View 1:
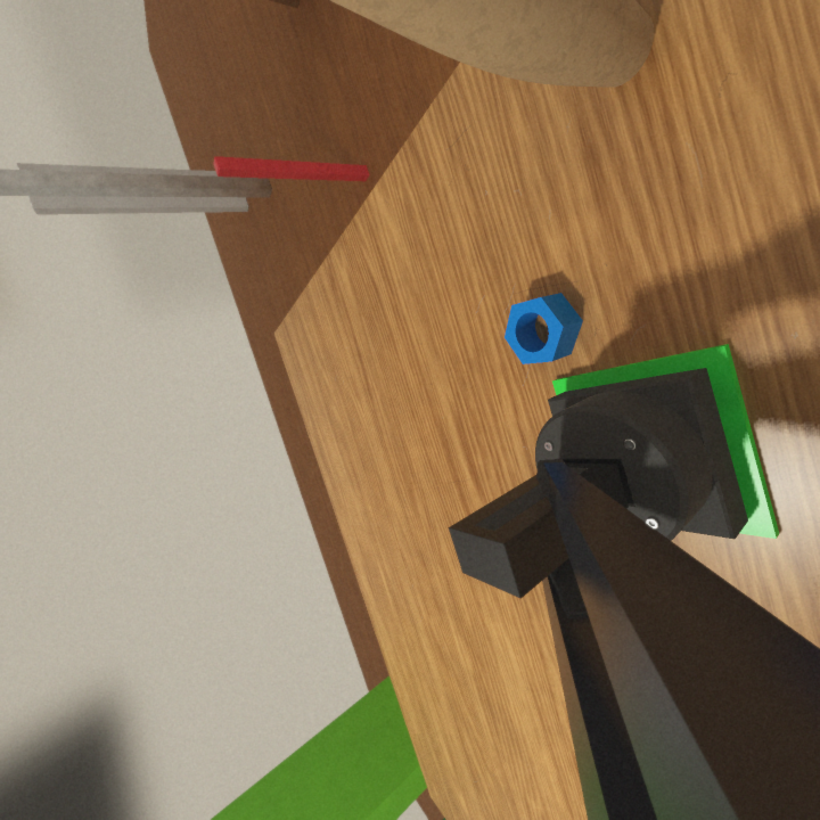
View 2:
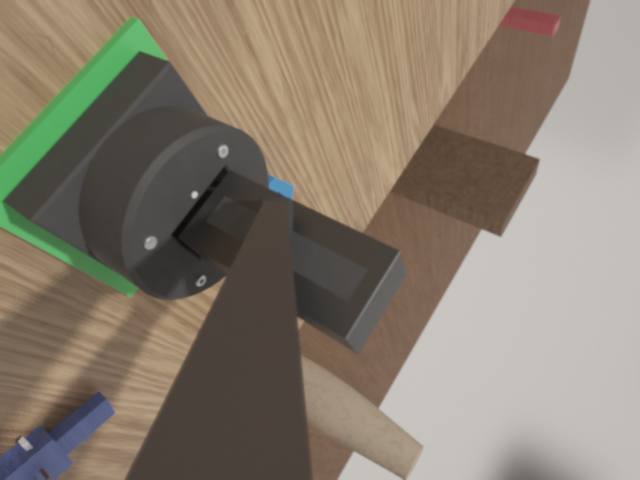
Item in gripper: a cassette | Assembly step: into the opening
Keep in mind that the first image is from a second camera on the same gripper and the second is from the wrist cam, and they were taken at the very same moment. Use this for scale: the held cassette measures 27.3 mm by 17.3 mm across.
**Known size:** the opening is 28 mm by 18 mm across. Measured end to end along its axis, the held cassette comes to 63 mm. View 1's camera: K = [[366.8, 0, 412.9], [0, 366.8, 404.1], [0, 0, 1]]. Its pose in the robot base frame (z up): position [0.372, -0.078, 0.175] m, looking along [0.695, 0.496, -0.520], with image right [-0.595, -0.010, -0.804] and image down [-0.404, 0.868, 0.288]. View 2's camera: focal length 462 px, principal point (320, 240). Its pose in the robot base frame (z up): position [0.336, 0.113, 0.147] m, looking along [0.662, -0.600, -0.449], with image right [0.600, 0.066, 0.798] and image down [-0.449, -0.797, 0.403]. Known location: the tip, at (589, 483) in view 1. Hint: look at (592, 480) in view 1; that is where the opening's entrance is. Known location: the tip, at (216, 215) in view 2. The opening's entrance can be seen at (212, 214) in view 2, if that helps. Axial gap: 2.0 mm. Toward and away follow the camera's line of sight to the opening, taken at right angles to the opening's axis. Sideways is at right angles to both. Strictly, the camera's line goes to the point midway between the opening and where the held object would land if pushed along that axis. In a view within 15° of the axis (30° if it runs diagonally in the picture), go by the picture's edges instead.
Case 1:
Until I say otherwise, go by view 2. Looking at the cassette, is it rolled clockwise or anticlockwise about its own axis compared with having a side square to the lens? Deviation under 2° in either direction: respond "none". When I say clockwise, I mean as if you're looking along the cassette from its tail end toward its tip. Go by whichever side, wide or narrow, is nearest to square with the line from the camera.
clockwise
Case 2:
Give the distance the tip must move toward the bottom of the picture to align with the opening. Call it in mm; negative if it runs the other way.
0.2
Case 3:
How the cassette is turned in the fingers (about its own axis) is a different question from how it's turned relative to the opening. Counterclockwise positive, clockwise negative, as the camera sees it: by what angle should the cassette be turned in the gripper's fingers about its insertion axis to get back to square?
-24°
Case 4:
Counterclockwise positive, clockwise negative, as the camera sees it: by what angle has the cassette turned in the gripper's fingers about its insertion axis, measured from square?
24°
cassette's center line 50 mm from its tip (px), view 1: (508, 540)
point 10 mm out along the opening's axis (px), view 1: (579, 490)
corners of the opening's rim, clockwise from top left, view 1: (558, 459), (620, 460), (633, 504), (569, 497)
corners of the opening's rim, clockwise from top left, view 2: (225, 166), (247, 195), (200, 258), (172, 235)
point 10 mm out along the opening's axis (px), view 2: (233, 225)
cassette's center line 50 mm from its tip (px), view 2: (339, 282)
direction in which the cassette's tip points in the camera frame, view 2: [-0.80, -0.41, 0.44]
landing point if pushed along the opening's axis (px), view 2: (212, 213)
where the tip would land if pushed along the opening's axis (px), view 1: (592, 481)
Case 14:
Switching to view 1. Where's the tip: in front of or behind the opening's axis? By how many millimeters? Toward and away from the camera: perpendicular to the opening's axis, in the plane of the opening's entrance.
behind, 0.2 mm
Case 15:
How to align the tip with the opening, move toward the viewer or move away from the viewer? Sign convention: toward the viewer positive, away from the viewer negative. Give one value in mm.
0.2
